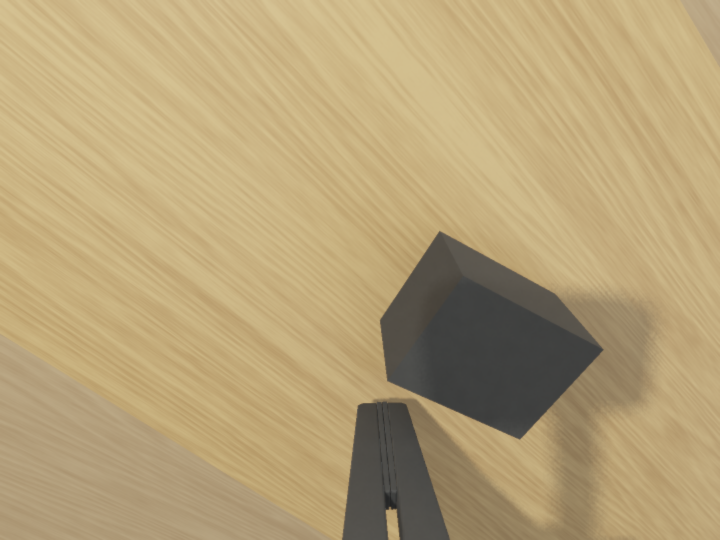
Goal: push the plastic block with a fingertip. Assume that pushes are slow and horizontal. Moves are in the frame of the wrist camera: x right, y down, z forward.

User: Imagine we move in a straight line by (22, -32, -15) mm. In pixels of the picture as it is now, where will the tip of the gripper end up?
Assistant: (453, 319)

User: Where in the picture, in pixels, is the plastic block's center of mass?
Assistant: (479, 333)

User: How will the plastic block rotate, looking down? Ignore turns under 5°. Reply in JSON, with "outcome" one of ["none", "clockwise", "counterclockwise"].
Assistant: {"outcome": "clockwise"}
